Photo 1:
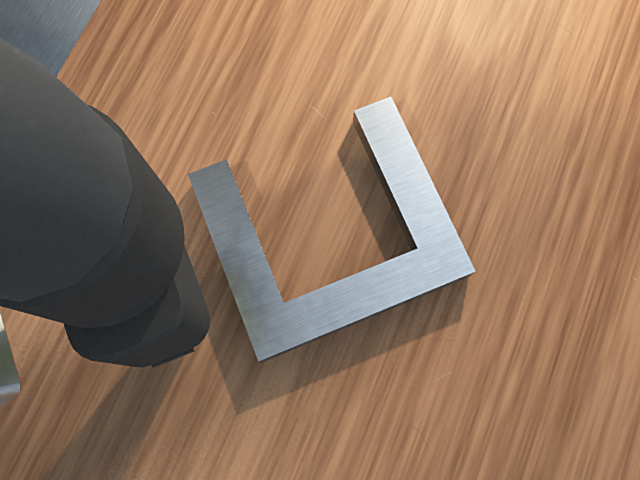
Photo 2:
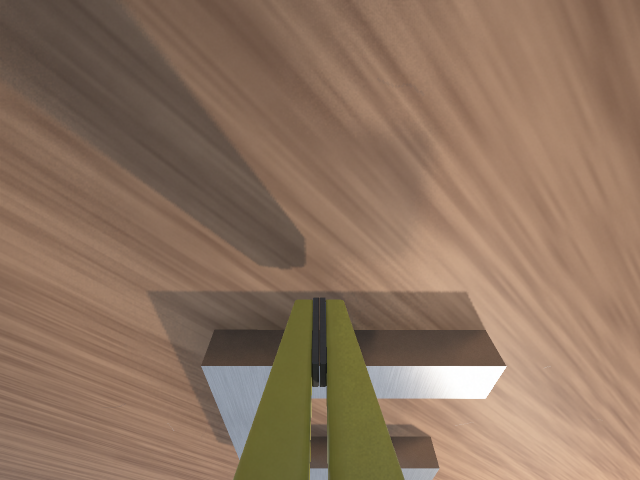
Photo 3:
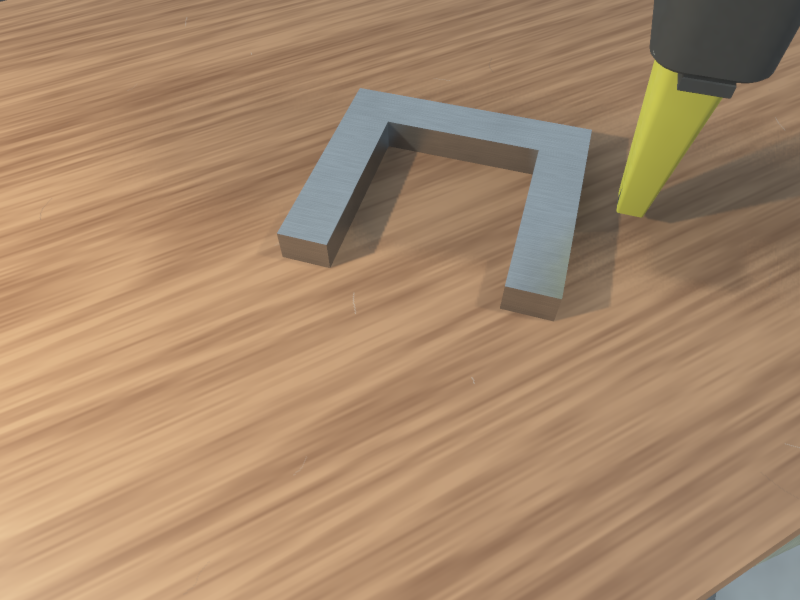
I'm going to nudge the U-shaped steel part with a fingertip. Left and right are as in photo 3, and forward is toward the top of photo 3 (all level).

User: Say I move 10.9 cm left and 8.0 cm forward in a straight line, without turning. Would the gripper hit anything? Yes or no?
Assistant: Yes
